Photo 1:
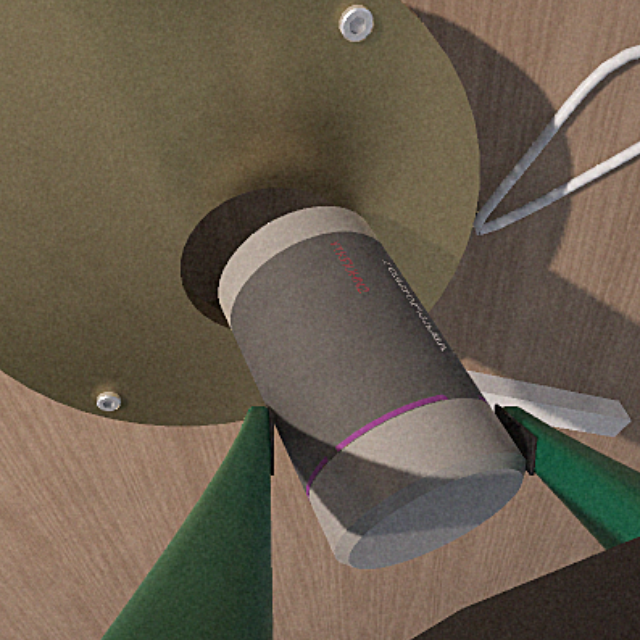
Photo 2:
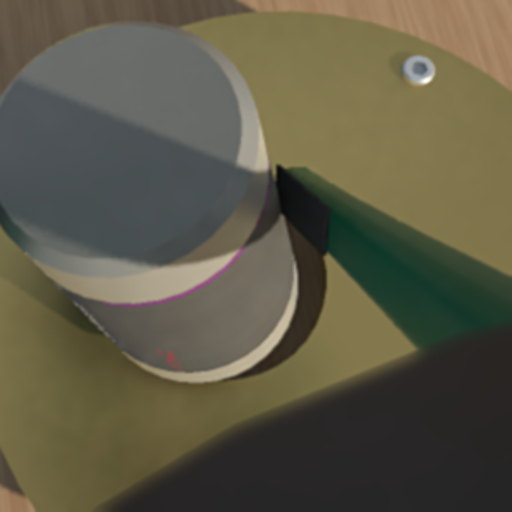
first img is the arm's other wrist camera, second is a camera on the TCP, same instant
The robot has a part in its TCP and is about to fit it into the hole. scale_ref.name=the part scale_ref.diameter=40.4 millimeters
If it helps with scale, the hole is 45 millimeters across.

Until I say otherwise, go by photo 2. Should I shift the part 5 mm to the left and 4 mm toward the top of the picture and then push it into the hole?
Not yet. That move goes the wrong way. Tilt the part's back end 12.4° to the right and 8.6° toward the bottom of the picture, pivoting on its leading end. Move the part 5 mm to the right and 4 mm toward the top of the picture. Then guide it straight in.

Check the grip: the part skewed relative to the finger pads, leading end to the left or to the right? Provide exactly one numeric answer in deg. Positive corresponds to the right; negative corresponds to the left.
21.1
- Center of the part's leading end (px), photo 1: (294,267)
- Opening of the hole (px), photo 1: (269,266)
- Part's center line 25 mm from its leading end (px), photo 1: (337,344)
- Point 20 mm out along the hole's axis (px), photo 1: (283,318)
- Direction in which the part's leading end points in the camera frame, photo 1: [-0.36, -0.76, 0.54]
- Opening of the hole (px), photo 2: (215,269)
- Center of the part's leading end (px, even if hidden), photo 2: (194,283)
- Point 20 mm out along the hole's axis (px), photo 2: (224,251)
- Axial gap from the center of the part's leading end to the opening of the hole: 6 mm
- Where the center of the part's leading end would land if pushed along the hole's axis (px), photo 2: (192,288)
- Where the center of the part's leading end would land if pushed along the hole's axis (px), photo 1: (289,252)

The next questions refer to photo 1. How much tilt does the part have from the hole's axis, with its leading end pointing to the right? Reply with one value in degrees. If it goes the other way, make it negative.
-10.1

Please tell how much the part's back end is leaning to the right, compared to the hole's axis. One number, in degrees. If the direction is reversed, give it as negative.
10.1
